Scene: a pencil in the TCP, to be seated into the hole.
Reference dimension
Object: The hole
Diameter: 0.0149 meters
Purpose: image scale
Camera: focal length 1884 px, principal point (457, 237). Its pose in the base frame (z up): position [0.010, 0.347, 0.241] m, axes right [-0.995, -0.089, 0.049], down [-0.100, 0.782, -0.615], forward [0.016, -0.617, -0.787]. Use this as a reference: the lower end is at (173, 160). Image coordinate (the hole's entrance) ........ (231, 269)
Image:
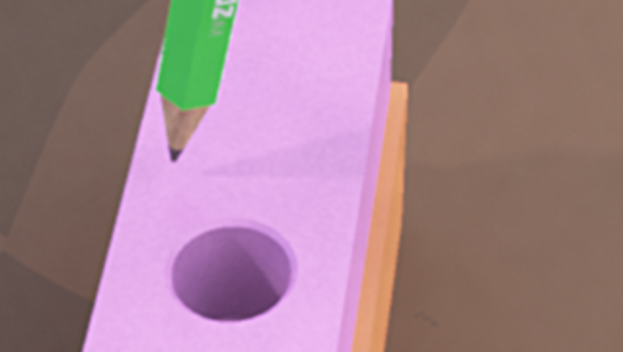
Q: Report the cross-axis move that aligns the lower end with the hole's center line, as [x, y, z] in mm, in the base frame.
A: [-9.4, 13.7, 0.0]
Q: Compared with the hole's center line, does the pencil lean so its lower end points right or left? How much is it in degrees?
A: 11° left
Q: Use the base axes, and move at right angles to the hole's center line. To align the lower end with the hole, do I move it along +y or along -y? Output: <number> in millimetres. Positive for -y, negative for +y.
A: -13.7
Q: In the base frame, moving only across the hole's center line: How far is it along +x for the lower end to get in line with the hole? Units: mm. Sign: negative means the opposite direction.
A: -9.4
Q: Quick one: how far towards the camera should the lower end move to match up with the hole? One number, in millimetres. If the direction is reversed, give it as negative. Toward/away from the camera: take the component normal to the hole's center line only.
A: +15.5
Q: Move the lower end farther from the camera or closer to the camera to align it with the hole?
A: closer
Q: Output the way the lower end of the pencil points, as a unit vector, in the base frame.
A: [0.19, 0.03, -0.98]
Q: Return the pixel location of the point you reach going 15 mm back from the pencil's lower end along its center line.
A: (189, 80)
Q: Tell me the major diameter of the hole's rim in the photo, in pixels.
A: 121
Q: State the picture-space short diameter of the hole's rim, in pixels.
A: 95
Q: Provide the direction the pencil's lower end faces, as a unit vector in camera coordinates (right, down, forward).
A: [-0.24, 0.61, 0.75]
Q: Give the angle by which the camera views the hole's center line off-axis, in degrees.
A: 37
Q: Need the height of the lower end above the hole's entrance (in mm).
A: 3.4
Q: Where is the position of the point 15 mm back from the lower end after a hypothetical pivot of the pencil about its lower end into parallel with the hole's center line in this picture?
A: (164, 79)
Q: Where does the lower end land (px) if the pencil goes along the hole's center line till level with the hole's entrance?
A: (175, 177)
